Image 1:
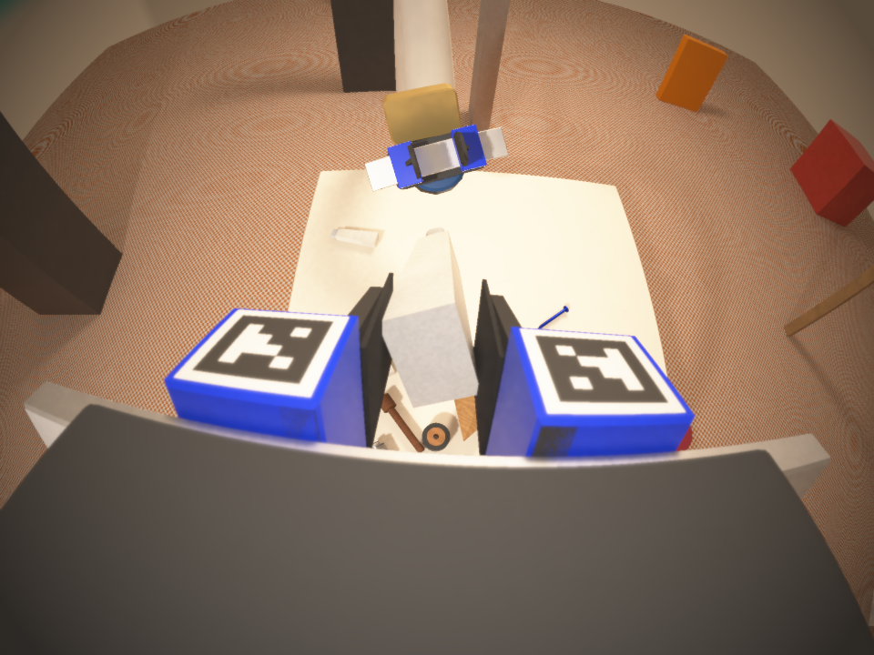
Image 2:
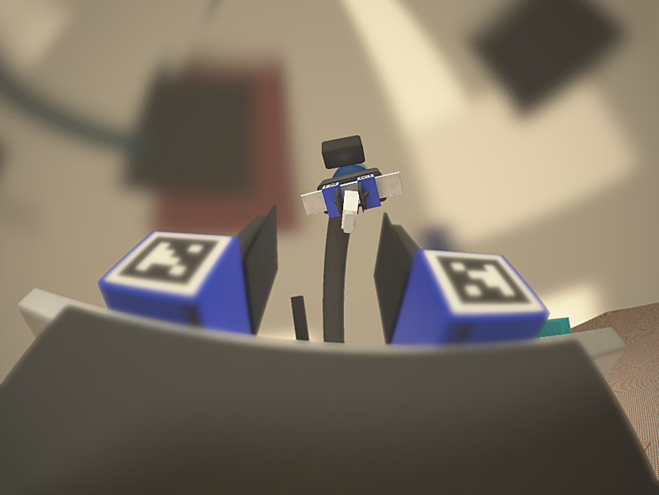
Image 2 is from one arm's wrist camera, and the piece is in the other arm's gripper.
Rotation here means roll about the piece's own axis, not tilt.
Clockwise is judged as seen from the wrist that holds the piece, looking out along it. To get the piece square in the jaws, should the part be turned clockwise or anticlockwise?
Clockwise
